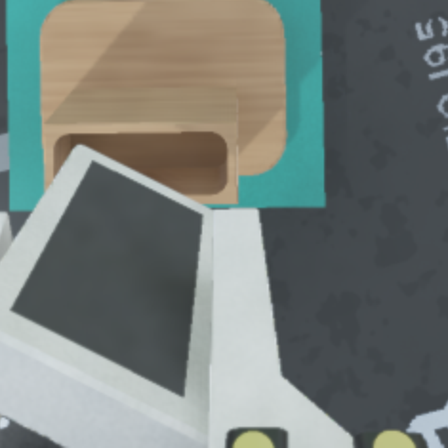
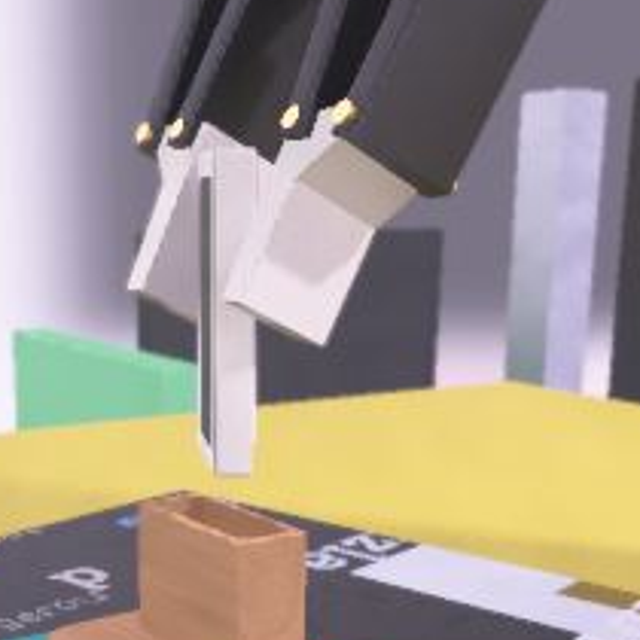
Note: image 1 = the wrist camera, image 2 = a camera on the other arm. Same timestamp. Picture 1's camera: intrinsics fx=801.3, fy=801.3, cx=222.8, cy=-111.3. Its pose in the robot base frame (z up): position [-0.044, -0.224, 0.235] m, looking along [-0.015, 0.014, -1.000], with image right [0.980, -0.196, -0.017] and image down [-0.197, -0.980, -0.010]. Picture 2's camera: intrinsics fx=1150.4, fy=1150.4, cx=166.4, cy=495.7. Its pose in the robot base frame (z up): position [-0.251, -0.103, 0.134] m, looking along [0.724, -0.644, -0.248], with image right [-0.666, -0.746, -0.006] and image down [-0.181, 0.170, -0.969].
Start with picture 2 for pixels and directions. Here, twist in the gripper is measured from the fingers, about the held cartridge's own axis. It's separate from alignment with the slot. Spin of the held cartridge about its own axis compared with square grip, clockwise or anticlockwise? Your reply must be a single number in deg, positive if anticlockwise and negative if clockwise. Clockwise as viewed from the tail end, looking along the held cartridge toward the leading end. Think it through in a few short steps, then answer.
Across its leading end, its midline runs from [208, 460] to [240, 460]
Square in the fingers, that would run from [210, 462] to [237, 458]
So it's rolled about 27° clockwise
Answer: -27

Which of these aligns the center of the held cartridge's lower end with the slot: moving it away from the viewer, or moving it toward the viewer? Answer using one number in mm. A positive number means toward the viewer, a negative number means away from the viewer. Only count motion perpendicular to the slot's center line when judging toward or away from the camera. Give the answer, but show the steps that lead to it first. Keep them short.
Picture 2: leading end at [224, 460], slot at [218, 515]
Picture 1: leading end at [141, 197], slot at [140, 164]
Let g be the gap along the axis, d the offset away from picture 2's camera, and s the offset to the right in picture 2
s ≈ 1.2 mm
In picture 2 it looks 12.2 mm out along the axis: 0.96 g + 0.26 d = 12.2
In picture 1 it looks 2.4 mm across the axis (right is positive): 0.97 d - 0.23 s = 2.4
Solving: g = 12.0 mm, d = 2.8 mm
Answer: 2.8

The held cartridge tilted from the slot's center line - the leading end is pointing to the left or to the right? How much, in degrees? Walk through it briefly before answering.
Leading end at [224, 460]
50 mm back along its center line: [225, 227]
If it were straight, that would be at [225, 227]
The difference has a component of 0.0 px to the left
At about 4.77 px/mm, that's 0.0 / 4.77 = 0.0 mm
Its tail end leans asin(0.0 / 50) = 0° that way
Answer: 0 degrees

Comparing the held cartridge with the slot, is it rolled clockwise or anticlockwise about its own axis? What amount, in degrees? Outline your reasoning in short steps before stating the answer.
Across its leading end, its midline runs from [208, 460] to [240, 460]
Matched to the slot, that would run from [210, 462] to [237, 458]
So it's rolled about 27° clockwise
Answer: 27 degrees clockwise

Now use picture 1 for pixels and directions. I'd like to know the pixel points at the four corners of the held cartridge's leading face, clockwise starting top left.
[79, 146], [219, 216], [203, 249], [63, 179]

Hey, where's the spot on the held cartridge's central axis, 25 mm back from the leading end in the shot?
[122, 254]

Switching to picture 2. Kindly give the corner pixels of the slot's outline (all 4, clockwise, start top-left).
[150, 502], [198, 494], [293, 530], [241, 540]

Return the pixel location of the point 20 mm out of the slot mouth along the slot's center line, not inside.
[218, 426]

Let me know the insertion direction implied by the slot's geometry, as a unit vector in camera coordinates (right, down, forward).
[0.01, 0.97, 0.25]

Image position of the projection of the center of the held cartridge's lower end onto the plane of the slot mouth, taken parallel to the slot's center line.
[223, 512]

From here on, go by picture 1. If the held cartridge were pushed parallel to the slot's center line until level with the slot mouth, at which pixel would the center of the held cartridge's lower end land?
[148, 176]
